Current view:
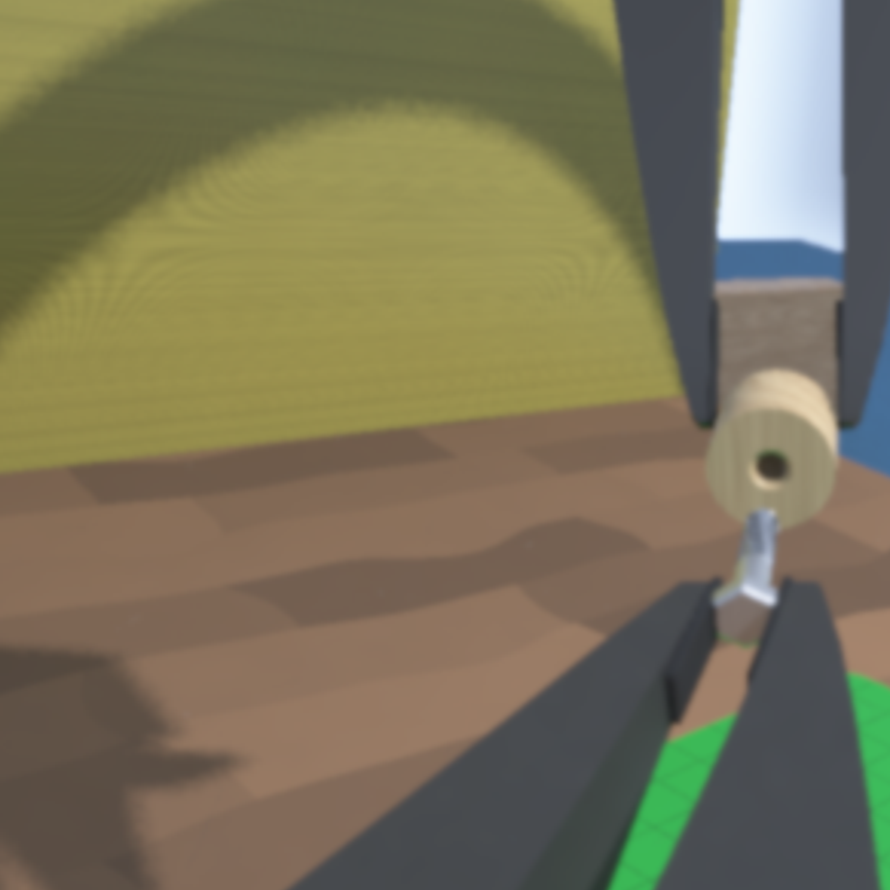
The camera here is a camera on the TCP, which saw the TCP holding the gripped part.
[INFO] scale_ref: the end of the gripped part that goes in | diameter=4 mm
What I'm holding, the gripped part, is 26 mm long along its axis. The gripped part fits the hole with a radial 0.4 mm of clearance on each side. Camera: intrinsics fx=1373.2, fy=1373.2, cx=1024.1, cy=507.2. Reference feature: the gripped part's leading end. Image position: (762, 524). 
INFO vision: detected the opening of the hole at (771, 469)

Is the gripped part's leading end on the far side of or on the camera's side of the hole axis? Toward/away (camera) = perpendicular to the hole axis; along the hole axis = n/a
camera's side
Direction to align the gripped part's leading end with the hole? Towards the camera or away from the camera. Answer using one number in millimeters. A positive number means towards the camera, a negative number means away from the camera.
-10
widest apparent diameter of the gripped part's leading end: 34 px
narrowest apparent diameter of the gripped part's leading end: 31 px
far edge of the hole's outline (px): (768, 484)
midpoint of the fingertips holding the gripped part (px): (754, 599)
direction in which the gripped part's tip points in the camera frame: [-0.11, -0.35, 0.93]
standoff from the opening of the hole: 49 mm
